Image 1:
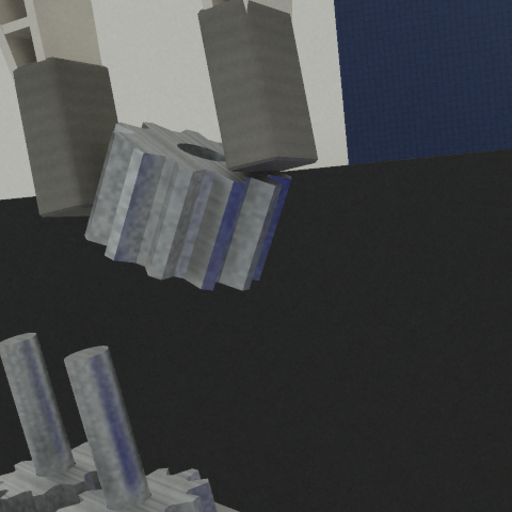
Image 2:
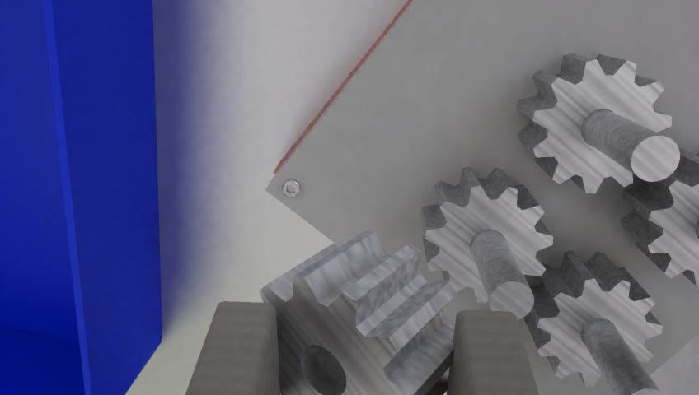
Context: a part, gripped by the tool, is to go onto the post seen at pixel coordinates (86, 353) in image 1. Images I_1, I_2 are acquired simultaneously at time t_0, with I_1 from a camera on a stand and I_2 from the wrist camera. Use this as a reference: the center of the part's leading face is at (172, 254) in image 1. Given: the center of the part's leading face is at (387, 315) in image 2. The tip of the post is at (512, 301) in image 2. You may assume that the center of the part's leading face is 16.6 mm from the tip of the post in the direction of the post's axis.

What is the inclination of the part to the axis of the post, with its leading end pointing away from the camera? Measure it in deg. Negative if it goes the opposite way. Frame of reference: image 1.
12
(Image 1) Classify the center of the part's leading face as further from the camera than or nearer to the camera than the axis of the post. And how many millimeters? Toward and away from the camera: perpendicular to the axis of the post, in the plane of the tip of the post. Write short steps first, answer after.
Image 1: leading end at (172, 254), post at (86, 353)
Image 2: leading end at (387, 315), post at (512, 301)
Let g be the gap along the axis, d the offset away from image 1's camera, and s the offset to the right in image 1
s ≈ 20.5 mm
In image 1 it looks 12.7 mm out along the axis: 0.98 g + 0.2 d - 0.01 s = 12.7
In image 2 it looks -5.5 mm out along the axis: 0.48 g + 0.87 d + 0.05 s = -5.5
Solving: g = 16.6 mm, d = -16.6 mm
So: nearer, 16.6 mm
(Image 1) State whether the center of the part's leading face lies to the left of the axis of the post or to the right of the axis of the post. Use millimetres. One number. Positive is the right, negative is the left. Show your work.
Leading end at (172, 254), post at (86, 353)
Gap along the axis ≈ 16.6 mm
Pushed straight on, it lands at (196, 341)
Its miss has a component of 109.2 px to the right
Scale that way ≈ 5.33 px/mm
Offset = 109.2 / 5.33 = 20.5 mm
So: 20.5
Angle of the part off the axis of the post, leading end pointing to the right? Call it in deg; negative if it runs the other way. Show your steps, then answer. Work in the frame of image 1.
Leading end at (172, 254)
10 mm back along its center line: (187, 202)
If it were straight, that would be at (157, 200)
The difference has a component of 28.0 px to the right
At about 5.64 px/mm, that's 28.0 / 5.64 = 5.0 mm
Its tail end leans asin(5.0 / 10) = 30° that way, so its leading end points to the left
So: -30
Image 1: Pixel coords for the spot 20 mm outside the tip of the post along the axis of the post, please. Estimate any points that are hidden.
(57, 255)
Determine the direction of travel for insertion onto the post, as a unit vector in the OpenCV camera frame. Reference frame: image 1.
[0.26, 0.95, 0.18]
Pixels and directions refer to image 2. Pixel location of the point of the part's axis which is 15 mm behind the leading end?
(338, 357)
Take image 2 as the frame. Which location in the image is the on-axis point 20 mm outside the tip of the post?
(534, 353)
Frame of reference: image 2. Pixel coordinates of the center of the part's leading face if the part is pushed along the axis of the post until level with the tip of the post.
(386, 276)
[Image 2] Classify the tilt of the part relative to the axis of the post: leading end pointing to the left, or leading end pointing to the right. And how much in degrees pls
right, 32°
